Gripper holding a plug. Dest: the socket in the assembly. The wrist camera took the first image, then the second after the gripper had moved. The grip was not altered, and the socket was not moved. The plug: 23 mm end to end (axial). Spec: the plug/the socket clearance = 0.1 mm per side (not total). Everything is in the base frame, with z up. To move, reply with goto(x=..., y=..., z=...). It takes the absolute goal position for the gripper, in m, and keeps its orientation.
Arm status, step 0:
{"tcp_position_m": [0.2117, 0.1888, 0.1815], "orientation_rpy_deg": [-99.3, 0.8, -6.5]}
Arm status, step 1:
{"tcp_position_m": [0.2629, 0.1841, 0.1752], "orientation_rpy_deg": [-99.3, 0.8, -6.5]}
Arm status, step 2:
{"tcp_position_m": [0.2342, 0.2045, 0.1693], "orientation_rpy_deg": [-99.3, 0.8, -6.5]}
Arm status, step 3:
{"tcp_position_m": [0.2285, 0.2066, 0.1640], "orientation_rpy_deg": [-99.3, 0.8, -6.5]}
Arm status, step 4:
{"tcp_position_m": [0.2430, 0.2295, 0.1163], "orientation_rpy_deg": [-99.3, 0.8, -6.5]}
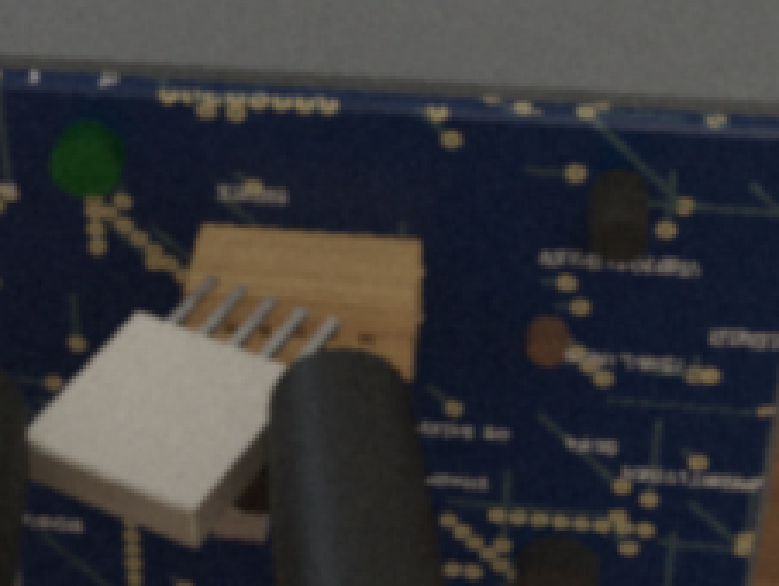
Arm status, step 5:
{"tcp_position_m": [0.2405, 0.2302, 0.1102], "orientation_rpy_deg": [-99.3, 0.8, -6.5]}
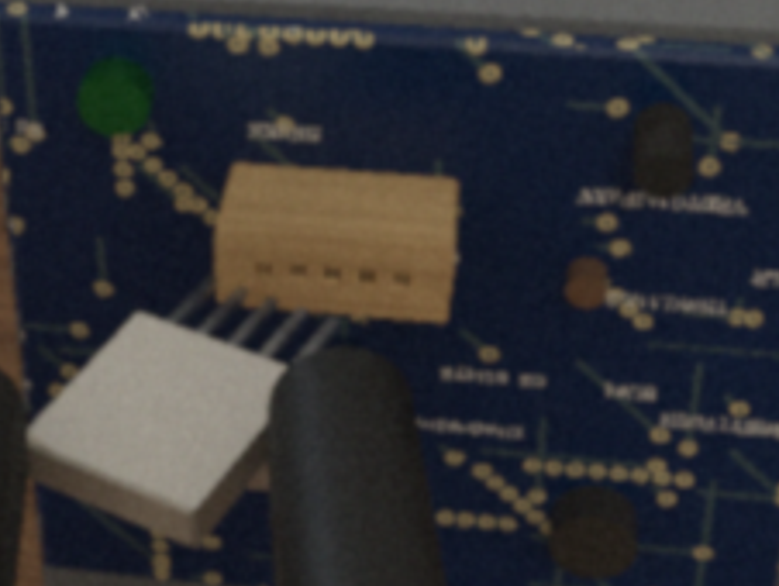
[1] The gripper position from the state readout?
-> [0.2405, 0.2302, 0.1102]
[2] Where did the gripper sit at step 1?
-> [0.2629, 0.1841, 0.1752]
